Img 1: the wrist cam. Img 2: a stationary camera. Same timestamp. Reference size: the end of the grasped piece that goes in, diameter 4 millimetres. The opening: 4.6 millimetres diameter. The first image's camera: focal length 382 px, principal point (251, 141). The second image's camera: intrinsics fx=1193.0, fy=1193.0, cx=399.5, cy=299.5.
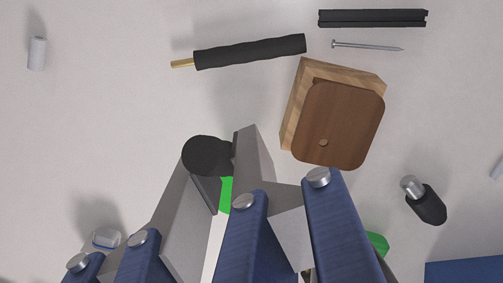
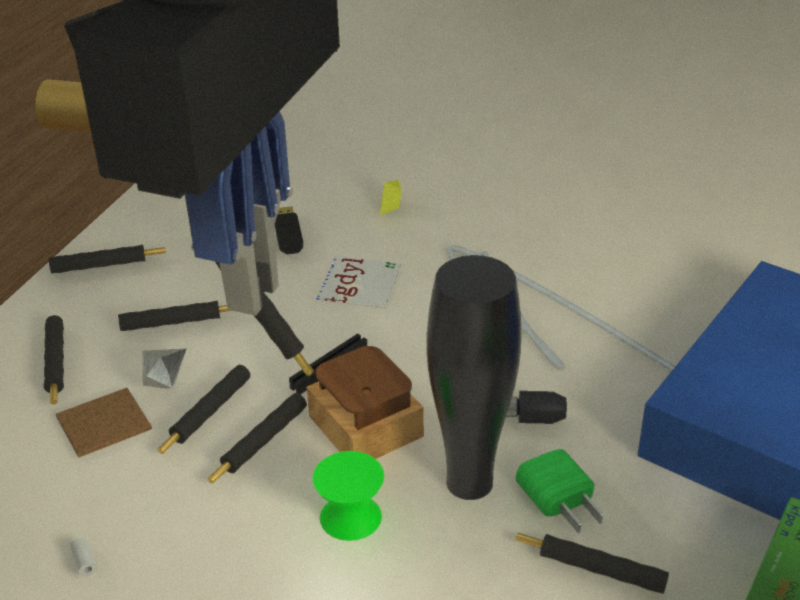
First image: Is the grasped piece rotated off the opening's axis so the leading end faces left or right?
right
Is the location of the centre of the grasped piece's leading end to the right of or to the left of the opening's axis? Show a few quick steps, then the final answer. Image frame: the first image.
Leading end at (259, 164), opening at (323, 143)
Gap along the axis ≈ 29.6 mm
Pushed straight in, it lands at (259, 135)
Its miss has a component of 61.8 px left
Scale that way ≈ 1.99 px/mm
Offset = 61.8 / 1.99 = 31.1 mm
Answer: left
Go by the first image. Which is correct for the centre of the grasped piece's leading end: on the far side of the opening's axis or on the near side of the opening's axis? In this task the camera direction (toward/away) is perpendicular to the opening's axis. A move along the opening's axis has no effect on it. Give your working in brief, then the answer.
The first image: leading end at (259, 164), opening at (323, 143)
The second image: leading end at (310, 373), opening at (366, 389)
Let g be the gap along the axis, d the offset away from the first image's camera, and s the offset to the right in the first image
s ≈ -31.1 mm
In the first image it looks -0.2 mm out along the axis: 0.47 g + 0.87 d + 0.15 s = -0.2
In the second image it looks 9.3 mm out along the axis: 0.75 g - 0.38 d + 0.55 s = 9.3
Solving: g = 29.7 mm, d = -10.9 mm
Answer: near side
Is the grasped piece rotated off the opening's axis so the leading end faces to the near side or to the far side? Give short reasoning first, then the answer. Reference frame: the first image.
Leading end at (259, 164)
50 mm back along its center line: (226, 159)
If it were straight, that would be at (261, 242)
The difference has a component of 73.4 px to the near side
At about 2.7 px/mm, that's 73.4 / 2.7 = 27.2 mm
Its tail end leans asin(27.2 / 50) = 33° that way, so its leading end points to the far side
Answer: far side
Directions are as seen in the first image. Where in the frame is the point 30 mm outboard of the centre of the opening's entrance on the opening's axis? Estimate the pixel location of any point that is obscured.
(334, 173)
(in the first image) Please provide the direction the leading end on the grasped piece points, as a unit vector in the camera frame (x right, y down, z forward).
[0.23, 0.09, 0.97]
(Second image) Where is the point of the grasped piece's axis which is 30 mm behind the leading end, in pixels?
(275, 325)
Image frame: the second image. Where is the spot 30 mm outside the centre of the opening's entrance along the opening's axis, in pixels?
(364, 344)
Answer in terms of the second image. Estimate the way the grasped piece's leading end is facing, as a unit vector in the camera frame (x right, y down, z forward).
[0.53, 0.78, 0.34]
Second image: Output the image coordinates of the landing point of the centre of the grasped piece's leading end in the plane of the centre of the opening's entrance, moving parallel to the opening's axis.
(313, 417)
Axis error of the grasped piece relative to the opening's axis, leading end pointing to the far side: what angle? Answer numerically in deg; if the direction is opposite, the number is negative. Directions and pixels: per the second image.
-16
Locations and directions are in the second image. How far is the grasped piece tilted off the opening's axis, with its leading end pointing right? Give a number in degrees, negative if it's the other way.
30
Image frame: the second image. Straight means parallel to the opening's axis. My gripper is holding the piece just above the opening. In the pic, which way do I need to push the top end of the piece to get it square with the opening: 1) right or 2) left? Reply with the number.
1
